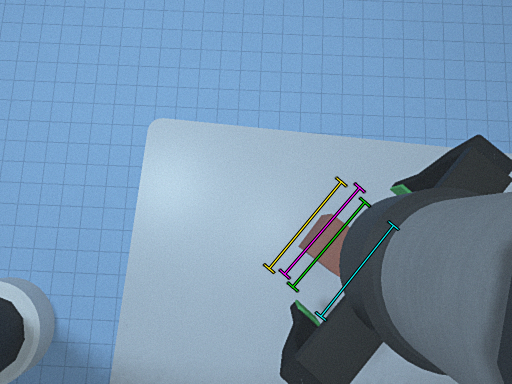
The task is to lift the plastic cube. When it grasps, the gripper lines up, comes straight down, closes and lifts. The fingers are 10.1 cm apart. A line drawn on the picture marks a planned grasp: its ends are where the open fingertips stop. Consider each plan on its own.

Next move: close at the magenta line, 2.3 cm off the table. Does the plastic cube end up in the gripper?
Yes.

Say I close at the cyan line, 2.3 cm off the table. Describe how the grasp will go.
The fingers miss it, and close on air.

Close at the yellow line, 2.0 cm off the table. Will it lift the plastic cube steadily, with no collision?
No.
